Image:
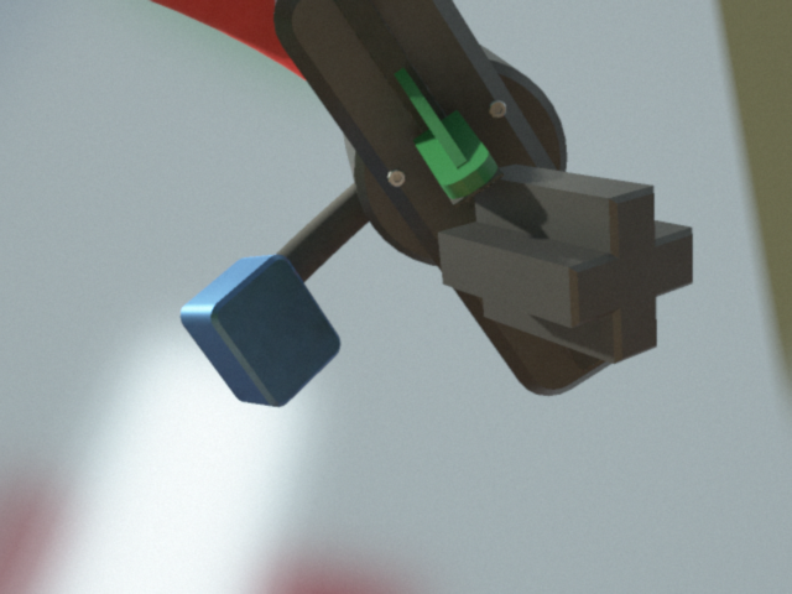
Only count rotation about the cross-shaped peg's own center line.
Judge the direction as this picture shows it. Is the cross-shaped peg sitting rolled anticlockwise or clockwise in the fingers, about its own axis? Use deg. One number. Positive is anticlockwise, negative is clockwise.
-27
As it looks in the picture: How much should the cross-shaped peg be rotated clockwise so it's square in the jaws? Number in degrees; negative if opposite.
-27
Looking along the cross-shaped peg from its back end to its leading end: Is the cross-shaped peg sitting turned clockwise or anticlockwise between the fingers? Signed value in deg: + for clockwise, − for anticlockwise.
-27
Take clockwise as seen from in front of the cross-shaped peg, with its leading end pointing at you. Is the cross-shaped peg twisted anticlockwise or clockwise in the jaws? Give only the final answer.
Clockwise
